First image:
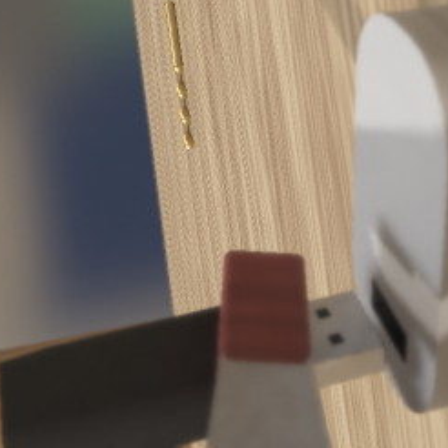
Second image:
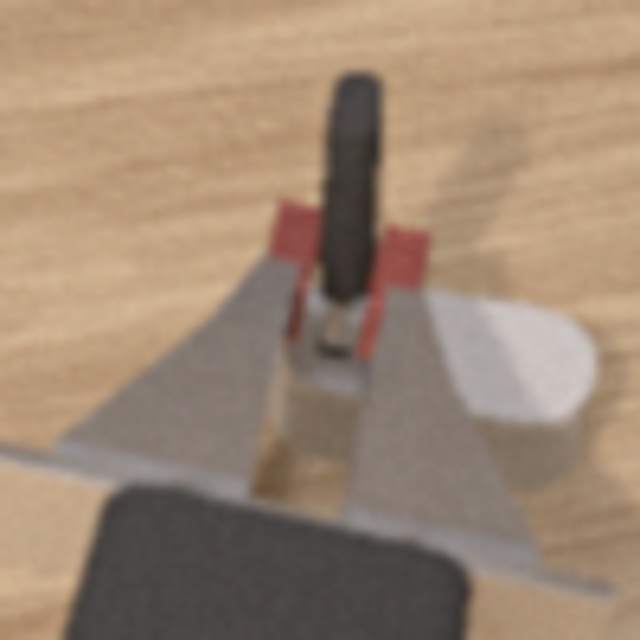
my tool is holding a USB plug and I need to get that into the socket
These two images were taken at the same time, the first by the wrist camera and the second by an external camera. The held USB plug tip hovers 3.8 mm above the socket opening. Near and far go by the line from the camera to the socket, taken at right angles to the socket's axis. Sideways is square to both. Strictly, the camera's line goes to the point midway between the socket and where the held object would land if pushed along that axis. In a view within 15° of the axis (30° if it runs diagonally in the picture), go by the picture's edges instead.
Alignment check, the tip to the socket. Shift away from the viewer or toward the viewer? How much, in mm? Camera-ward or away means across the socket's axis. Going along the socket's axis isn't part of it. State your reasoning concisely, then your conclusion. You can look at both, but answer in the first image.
The first image: tip at [369, 328], socket at [388, 320]
The second image: tip at [344, 324], socket at [338, 332]
Let g be the gap along the axis, d the offset away from the first image's camera, and s the offset downward in the first image
s ≈ 0.6 mm
In the first image it looks 2.9 mm out along the axis: 0.95 g + 0.31 d = 2.9
In the second image it looks 0.9 mm across the axis (right is positive): -0.63 d - 0.77 s = 0.9
Solving: g = 3.8 mm, d = -2.2 mm
=> 2.2 mm away

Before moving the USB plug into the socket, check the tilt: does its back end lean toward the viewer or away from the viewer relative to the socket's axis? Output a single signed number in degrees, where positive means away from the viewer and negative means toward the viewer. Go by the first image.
2

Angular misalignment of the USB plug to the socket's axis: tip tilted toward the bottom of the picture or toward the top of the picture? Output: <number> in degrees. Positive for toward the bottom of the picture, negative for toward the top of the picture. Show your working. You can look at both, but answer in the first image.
Tip at [369, 328]
30 mm back along its center line: [155, 383]
If it were straight, that would be at [153, 373]
The difference has a component of 10.2 px toward the bottom of the picture
At about 8.11 px/mm, that's 10.2 / 8.11 = 1.3 mm
Its back end leans asin(1.3 / 30) = 2° that way, so its tip points toward the top of the picture
=> -2

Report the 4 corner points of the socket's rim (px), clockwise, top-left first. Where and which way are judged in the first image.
[372, 277], [407, 335], [405, 365], [371, 305]

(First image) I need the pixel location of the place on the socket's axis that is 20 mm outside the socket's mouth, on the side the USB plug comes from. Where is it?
[251, 348]

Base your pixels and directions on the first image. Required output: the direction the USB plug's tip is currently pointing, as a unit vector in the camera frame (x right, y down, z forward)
[0.96, -0.17, 0.22]

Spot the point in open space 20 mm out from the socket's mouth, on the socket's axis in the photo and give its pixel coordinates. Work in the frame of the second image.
[348, 245]

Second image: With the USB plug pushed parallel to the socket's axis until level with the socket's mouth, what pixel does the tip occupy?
[342, 341]

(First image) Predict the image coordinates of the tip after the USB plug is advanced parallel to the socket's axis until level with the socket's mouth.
[394, 323]

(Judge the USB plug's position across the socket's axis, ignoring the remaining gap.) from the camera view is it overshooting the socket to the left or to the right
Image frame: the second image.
to the right

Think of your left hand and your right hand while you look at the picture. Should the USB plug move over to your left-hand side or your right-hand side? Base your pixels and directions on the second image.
It should move over to the left-hand side.
